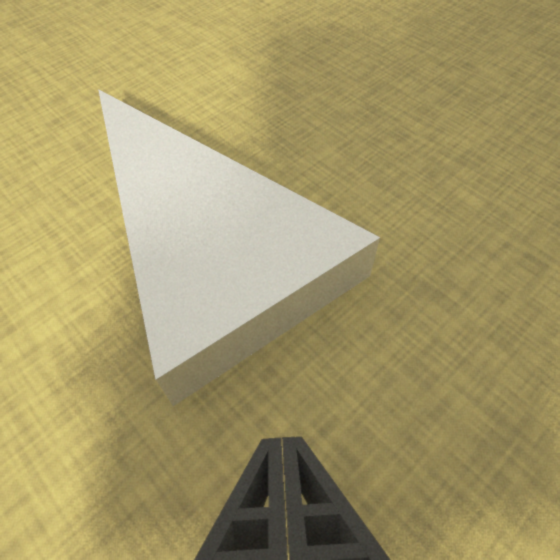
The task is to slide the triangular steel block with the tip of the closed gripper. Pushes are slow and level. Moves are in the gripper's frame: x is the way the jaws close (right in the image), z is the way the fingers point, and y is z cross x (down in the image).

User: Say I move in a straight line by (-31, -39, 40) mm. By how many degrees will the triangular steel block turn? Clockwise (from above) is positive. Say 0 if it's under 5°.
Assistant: 25
